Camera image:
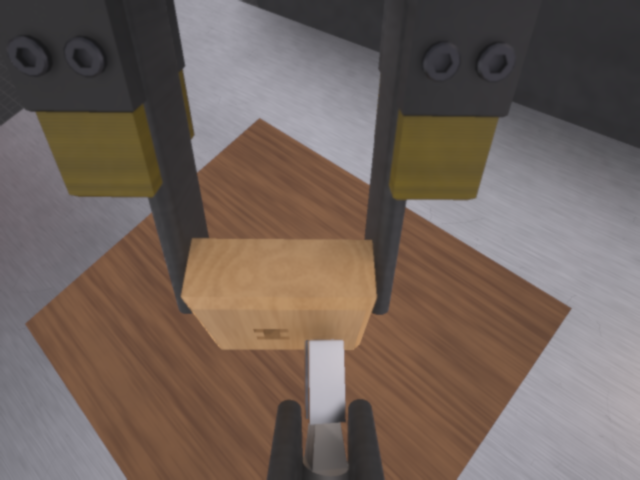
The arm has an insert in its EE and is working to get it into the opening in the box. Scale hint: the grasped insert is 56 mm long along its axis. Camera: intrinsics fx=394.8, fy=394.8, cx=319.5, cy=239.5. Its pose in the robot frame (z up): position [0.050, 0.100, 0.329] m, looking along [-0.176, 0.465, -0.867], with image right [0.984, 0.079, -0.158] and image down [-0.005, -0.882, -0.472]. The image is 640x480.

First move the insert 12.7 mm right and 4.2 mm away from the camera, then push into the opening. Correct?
Not yet. That move goes the wrong way. Swing the insert's tail end 17 deg toward the camera, pivoting on its tip. Turn it 10 deg counterclockwise, as seen from its tail end. Shift the insert 12.7 mm left and 4.2 mm away from the camera. Then push it straight in.

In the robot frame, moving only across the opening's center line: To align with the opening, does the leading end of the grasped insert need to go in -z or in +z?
-z

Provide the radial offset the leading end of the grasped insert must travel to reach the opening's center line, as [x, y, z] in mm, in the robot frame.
[-13.2, -1.2, -1.3]

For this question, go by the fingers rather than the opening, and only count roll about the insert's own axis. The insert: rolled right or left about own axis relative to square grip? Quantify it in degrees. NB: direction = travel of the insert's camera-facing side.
12 deg right

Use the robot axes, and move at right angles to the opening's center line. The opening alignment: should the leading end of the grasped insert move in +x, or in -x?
-x

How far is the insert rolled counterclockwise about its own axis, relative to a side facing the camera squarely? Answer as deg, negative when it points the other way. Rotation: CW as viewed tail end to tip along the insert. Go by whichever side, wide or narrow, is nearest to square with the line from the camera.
-12

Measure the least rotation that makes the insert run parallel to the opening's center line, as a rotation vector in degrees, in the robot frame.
[-17, -1, 2]

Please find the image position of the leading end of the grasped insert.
(323, 339)

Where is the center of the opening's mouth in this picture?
(272, 334)

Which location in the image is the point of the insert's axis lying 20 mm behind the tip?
(324, 428)

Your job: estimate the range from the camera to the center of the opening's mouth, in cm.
10.4 cm

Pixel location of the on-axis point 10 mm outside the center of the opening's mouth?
(269, 375)

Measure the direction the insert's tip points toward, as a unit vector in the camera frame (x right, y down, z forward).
[-0.02, -0.97, 0.23]

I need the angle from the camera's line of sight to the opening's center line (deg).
73

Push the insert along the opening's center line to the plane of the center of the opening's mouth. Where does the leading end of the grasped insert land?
(322, 330)

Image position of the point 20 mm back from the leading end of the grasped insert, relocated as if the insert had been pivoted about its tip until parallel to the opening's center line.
(323, 430)

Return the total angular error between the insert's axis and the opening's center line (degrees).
17
